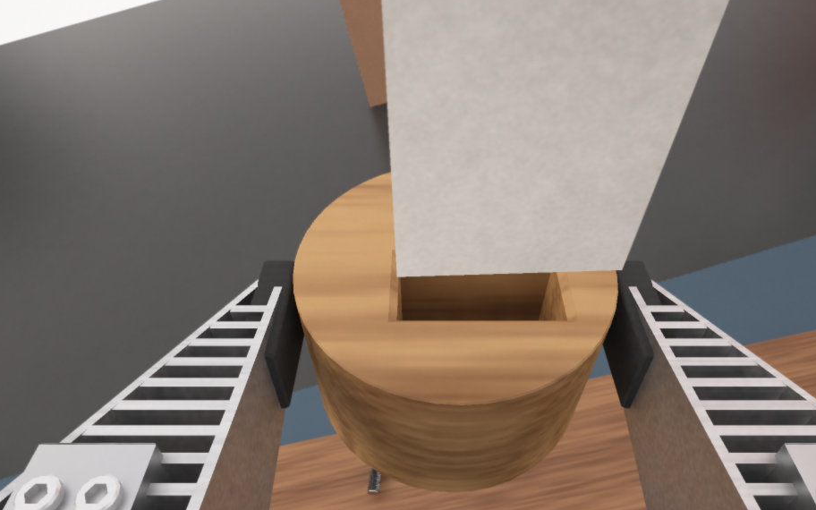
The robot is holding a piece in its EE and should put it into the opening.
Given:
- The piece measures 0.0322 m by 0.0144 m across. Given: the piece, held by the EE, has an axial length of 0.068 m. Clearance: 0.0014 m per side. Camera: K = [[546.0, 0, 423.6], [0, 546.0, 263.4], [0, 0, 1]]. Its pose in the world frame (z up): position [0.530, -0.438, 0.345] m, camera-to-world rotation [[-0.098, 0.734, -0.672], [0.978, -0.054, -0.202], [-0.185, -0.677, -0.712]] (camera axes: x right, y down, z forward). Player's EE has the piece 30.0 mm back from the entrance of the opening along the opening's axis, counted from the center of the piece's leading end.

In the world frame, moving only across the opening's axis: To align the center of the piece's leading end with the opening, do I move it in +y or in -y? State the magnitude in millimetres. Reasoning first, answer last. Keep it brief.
Move right ≈ -3.0 mm, along [0.08, 0.98, -0.18]
Move away from the camera ≈ 17.1 mm, along [-1.00, 0.07, -0.02]
y: -3.0 × 0.98 + 17.1 × 0.07 = -1.7 mm
=> 1.7 mm -y

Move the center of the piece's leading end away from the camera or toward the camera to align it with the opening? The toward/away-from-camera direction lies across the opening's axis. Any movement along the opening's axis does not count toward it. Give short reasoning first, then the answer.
Tip at [502, 241], opening at [479, 283]
Gap along the axis ≈ 30.0 mm
Pushed straight in, it lands at [486, 351]
Its miss has a component of 66.5 px toward the camera
Scale that way ≈ 3.89 px/mm
Offset = 66.5 / 3.89 = 17.1 mm
=> away

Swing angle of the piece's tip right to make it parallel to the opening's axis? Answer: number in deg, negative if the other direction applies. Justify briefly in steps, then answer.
Tip at [502, 241]
30 mm back along its center line: [531, 51]
If it were straight, that would be at [530, 50]
The difference has a component of 0.2 px right
At about 9.03 px/mm, that's 0.2 / 9.03 = 0.0 mm
Its back end leans asin(0.0 / 30) = 0° that way
=> 0

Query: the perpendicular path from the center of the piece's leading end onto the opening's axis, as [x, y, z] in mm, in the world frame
[-17.3, -1.7, 0.2]

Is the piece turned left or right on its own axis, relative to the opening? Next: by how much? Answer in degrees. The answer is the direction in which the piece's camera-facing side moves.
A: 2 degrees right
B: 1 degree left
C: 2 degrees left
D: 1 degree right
A

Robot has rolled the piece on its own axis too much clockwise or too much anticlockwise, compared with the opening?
anticlockwise

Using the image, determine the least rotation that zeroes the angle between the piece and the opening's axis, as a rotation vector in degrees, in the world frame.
[0, 0, 0]

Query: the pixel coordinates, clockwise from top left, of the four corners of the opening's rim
[399, 254], [555, 254], [569, 315], [396, 315]

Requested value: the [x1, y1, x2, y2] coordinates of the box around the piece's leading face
[400, 209, 615, 276]

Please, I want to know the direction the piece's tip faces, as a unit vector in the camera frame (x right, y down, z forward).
[0.00, 0.68, 0.74]
